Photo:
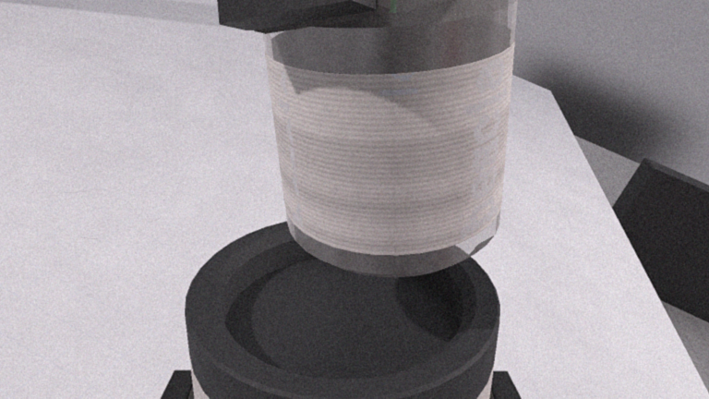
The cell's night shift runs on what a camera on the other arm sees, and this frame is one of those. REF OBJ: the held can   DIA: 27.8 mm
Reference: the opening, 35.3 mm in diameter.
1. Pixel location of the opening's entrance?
[342, 283]

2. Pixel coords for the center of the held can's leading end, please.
[391, 220]

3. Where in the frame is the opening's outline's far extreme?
[348, 226]

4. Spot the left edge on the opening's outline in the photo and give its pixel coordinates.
[224, 278]

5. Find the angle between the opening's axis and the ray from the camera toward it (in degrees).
56°

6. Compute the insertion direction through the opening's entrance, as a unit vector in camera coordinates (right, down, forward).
[-0.01, 0.93, 0.36]

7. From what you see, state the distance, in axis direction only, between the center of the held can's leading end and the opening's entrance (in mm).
11.6 mm

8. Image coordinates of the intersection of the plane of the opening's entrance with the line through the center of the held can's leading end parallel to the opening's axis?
[388, 293]

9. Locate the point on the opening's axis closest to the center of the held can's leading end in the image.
[343, 212]

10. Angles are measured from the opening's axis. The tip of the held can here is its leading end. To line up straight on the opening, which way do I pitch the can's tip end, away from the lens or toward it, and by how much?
Toward the lens, 6°

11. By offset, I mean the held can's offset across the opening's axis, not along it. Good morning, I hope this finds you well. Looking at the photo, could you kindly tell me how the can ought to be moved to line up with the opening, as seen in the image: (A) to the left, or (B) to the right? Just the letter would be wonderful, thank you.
A

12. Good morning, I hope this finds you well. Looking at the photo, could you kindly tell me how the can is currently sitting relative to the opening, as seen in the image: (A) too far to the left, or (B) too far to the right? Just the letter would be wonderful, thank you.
B

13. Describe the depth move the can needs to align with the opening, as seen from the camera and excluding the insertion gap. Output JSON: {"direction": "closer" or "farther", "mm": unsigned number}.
{"direction": "farther", "mm": 2.2}

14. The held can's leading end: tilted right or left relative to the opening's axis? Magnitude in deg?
right, 4°

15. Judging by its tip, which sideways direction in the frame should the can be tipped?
Left

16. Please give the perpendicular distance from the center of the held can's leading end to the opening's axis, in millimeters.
7.1 mm
